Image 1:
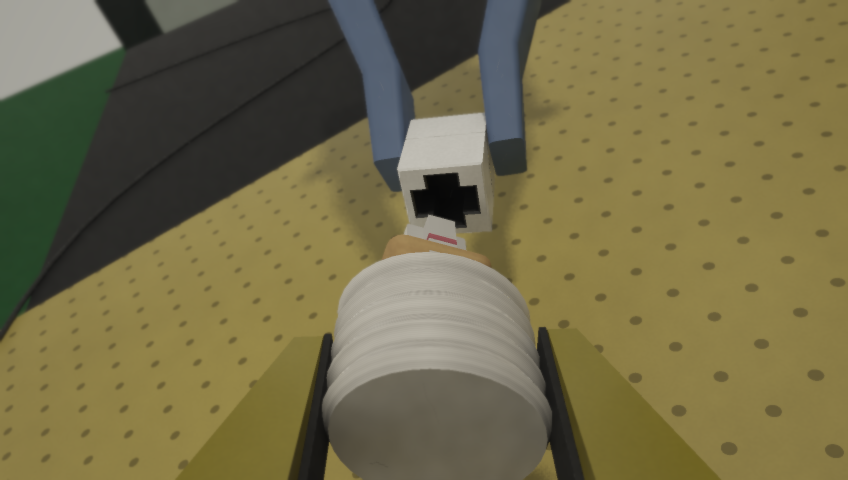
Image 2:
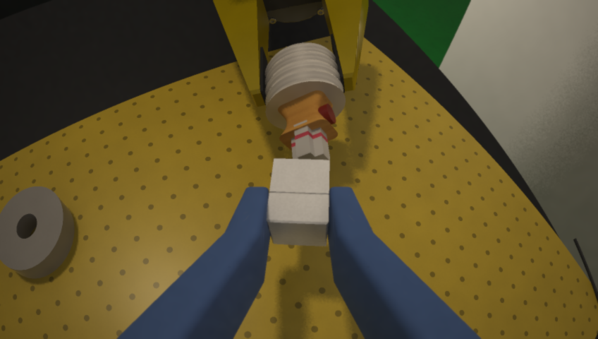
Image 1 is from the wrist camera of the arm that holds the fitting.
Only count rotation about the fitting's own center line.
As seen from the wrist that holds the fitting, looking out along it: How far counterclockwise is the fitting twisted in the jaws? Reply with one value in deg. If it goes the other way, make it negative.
-20
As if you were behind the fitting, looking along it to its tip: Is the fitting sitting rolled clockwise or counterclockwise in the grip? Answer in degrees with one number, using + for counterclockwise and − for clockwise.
-20
